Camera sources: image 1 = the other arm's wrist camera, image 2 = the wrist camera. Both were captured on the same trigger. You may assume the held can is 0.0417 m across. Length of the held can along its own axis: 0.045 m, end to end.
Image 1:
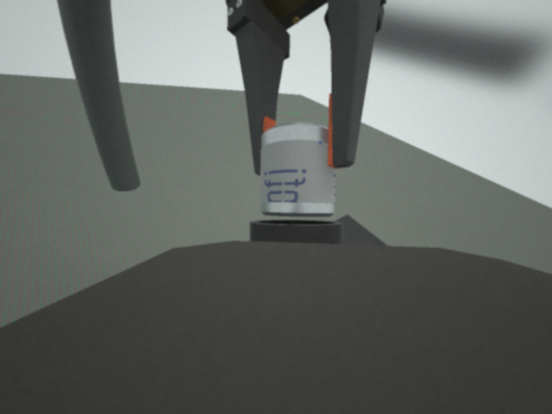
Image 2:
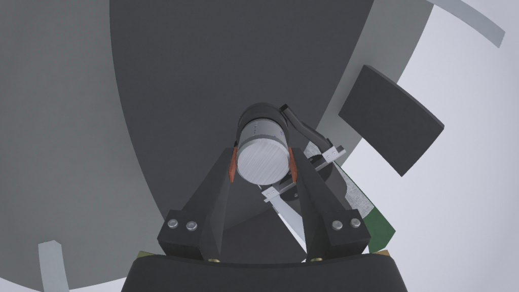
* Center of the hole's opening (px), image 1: [295, 221]
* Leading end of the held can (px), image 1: [296, 215]
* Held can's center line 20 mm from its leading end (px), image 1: [297, 180]
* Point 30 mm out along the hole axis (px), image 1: [296, 168]
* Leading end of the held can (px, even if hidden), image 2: [262, 138]
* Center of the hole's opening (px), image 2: [262, 138]
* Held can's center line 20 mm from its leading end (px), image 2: [262, 148]
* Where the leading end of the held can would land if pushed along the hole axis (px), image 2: [262, 137]
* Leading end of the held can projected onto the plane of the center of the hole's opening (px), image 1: [296, 221]
